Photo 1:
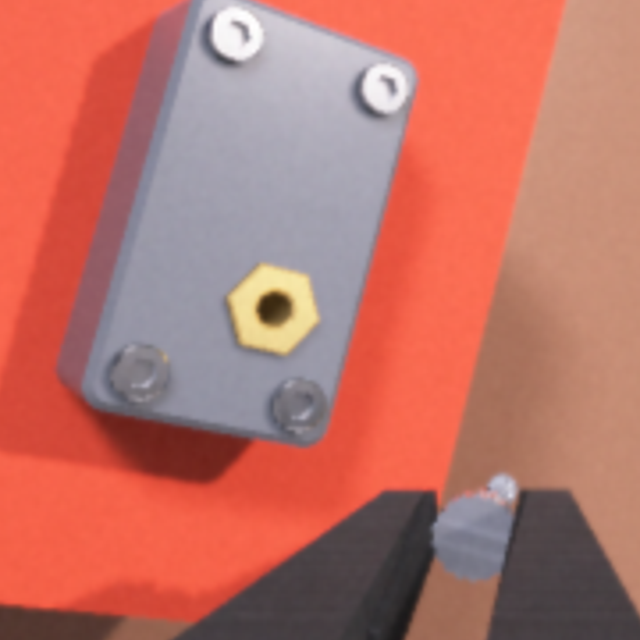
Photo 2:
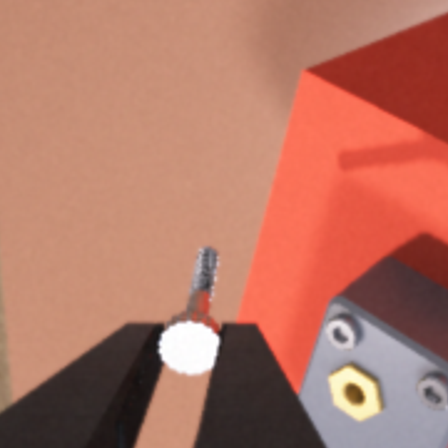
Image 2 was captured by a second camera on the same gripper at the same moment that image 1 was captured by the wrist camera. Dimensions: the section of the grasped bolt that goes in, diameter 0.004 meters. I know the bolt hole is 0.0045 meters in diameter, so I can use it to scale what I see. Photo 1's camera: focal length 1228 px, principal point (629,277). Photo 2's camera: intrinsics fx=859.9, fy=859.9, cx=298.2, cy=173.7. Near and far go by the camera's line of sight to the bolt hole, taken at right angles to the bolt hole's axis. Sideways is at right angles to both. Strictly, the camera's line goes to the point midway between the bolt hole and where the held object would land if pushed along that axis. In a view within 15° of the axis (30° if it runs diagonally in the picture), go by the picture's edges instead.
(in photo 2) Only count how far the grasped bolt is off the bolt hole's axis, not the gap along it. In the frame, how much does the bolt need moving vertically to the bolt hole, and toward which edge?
37.2 mm, toward the bottom edge

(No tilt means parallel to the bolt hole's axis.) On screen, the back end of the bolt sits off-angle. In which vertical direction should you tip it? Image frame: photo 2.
Up

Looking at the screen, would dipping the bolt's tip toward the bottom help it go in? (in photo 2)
Yes

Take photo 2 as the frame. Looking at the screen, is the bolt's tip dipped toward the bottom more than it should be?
No

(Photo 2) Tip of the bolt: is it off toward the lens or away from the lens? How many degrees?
Away from the lens, 22°

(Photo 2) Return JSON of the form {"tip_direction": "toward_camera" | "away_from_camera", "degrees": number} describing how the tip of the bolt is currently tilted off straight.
{"tip_direction": "away_from_camera", "degrees": 22}

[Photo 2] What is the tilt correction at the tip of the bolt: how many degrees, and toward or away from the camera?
22° toward the camera
